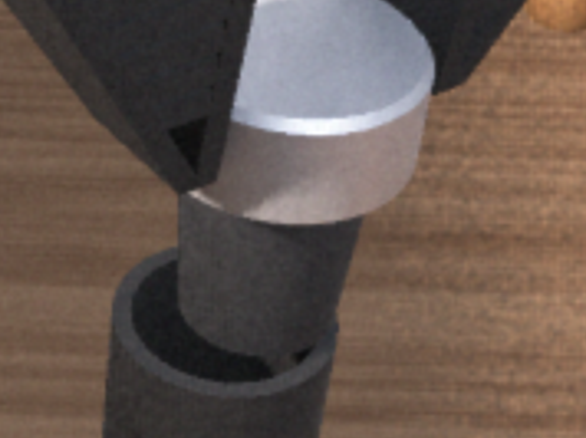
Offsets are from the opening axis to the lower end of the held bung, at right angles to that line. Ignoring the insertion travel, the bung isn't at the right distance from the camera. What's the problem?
It's too far from the camera.

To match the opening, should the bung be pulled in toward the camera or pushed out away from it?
Pulled in

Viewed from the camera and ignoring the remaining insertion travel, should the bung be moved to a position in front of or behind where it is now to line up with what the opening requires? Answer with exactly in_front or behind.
in_front

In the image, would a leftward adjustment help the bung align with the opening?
Yes

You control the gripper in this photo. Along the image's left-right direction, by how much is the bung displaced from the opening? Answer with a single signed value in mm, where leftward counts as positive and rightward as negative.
-3.3 mm
